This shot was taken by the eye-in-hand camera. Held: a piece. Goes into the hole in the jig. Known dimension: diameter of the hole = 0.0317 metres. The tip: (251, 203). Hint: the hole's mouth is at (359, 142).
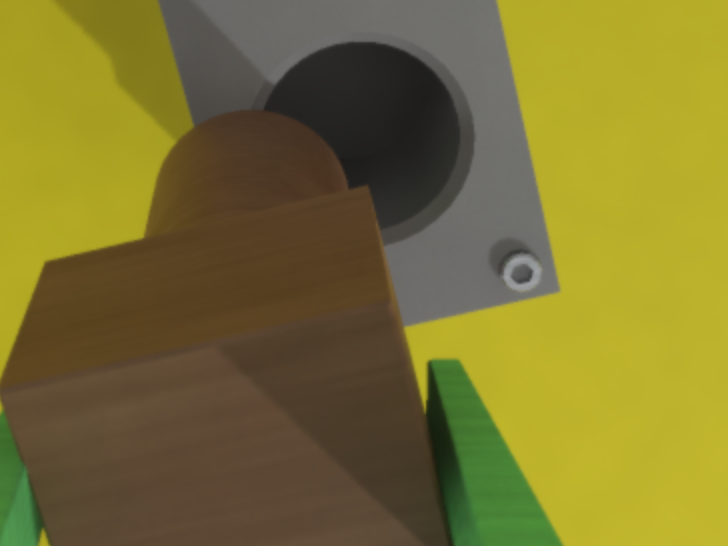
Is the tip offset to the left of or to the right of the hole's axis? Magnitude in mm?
18 mm left
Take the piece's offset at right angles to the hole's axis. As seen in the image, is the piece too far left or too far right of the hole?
Too far left
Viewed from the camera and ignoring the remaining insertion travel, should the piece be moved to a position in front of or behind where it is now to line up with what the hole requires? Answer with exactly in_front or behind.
in_front
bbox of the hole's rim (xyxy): [259, 45, 461, 236]
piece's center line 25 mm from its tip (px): (249, 266)
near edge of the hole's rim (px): (353, 45)
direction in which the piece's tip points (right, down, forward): [0.04, -0.27, 0.96]
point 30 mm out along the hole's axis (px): (374, 212)
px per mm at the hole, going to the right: 6.4
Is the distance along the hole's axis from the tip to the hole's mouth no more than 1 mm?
yes
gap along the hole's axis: 0 mm
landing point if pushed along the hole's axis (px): (251, 203)
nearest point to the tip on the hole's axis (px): (359, 142)
